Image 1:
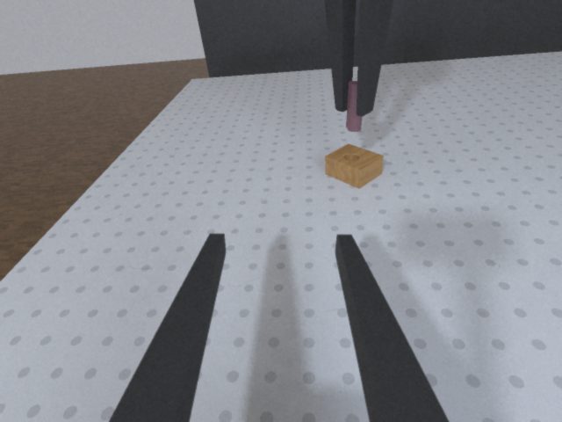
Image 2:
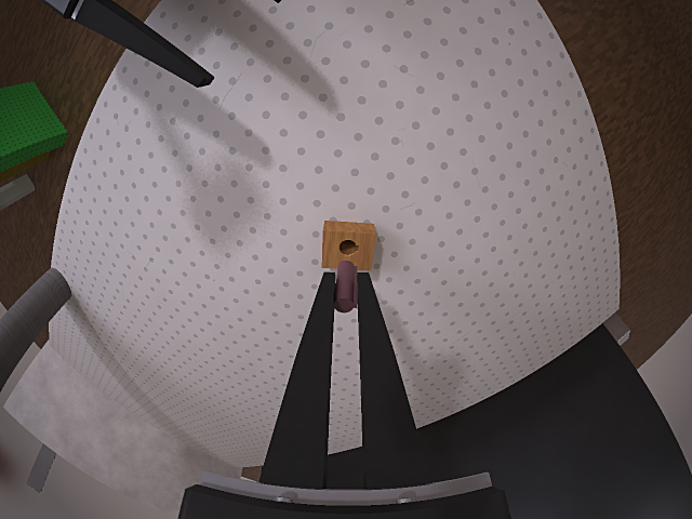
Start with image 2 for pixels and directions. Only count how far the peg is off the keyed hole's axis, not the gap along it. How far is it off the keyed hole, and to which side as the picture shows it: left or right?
1.3 mm to the left
